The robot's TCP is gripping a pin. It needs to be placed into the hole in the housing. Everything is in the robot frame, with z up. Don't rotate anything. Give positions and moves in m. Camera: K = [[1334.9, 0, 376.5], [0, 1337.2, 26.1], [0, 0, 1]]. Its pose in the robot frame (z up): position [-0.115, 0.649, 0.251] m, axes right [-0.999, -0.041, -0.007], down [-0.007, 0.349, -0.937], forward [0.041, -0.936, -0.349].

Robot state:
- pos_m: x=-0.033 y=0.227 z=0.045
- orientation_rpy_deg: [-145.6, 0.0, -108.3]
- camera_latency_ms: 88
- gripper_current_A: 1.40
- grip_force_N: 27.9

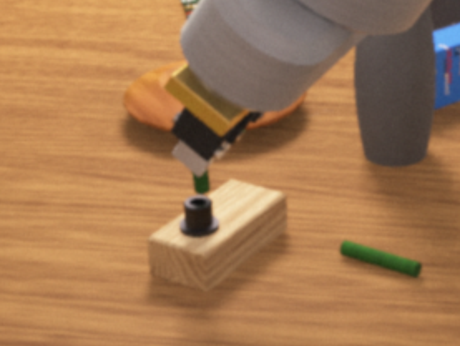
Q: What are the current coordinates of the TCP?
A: x=-0.033 y=0.227 z=0.045
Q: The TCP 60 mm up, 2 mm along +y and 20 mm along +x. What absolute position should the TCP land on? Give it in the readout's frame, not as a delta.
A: x=-0.013 y=0.229 z=0.105
